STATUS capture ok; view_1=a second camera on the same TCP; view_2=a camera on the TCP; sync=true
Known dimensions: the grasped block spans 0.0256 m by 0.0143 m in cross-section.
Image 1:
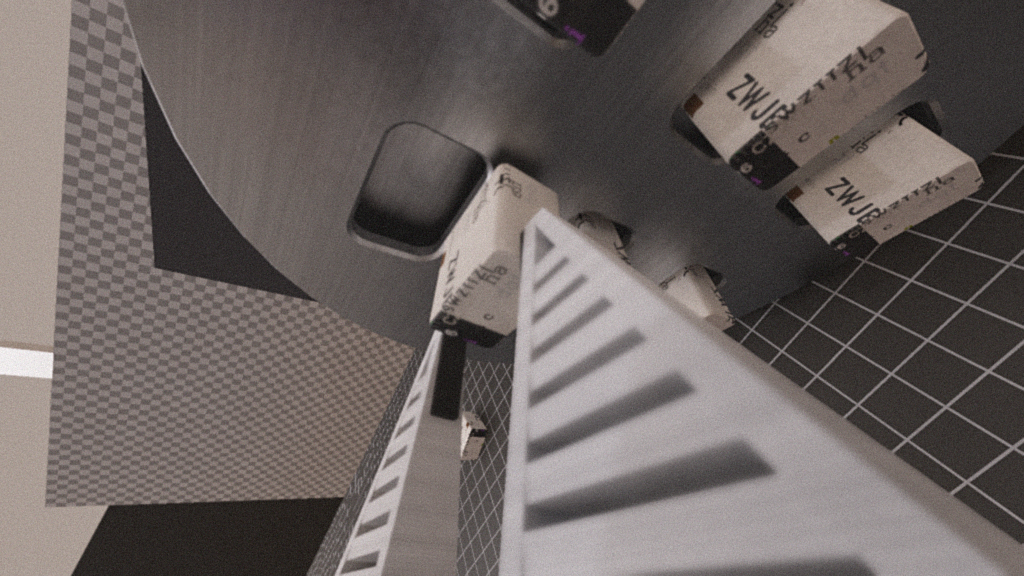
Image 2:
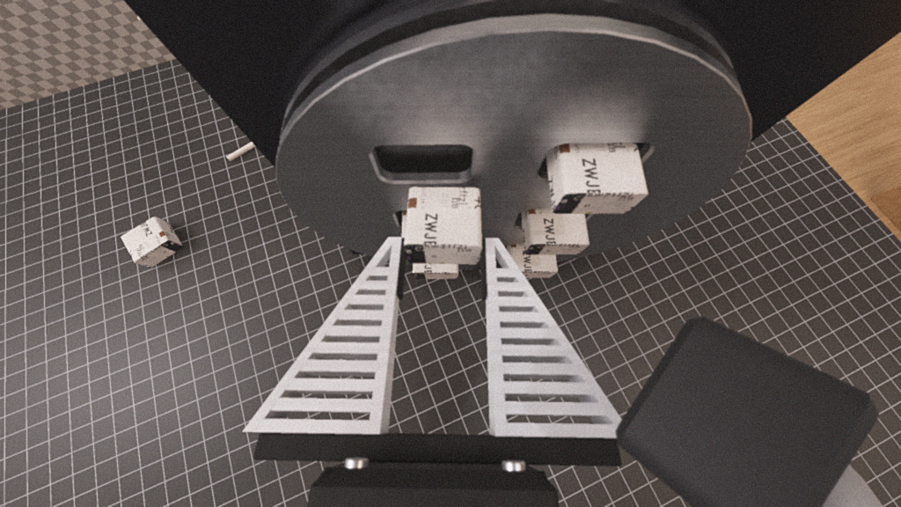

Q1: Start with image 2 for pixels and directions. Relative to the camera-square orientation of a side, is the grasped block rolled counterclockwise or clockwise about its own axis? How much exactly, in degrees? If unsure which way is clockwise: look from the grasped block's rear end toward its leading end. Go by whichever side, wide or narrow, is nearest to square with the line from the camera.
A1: Counterclockwise, 2°
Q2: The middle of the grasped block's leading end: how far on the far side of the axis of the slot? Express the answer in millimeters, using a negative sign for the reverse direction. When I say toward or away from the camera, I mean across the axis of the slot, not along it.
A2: +15.6
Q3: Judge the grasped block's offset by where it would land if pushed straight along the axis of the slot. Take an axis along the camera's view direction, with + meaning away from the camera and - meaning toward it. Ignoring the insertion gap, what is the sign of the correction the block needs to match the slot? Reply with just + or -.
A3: -
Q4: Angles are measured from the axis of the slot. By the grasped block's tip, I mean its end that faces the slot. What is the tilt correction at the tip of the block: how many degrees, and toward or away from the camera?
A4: 9° toward the camera
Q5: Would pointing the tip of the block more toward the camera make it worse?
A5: No
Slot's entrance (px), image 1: (417, 203)
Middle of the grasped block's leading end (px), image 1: (498, 220)
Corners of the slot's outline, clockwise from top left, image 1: (396, 116), (498, 166), (431, 263), (345, 237)
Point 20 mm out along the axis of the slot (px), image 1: (415, 275)
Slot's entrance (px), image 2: (424, 166)
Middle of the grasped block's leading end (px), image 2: (444, 199)
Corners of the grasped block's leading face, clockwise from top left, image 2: (408, 186), (480, 187), (477, 210), (412, 209)
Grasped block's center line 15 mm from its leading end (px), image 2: (443, 233)
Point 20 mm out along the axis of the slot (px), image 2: (423, 221)
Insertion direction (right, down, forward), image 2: [-0.01, -0.95, 0.32]
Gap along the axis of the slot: 3.9 mm
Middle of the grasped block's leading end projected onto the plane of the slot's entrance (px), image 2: (444, 189)
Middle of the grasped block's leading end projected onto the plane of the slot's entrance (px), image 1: (496, 209)
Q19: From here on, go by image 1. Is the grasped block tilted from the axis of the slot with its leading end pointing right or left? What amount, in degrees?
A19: Right, 9°
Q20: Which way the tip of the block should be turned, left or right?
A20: It should be turned to the left.
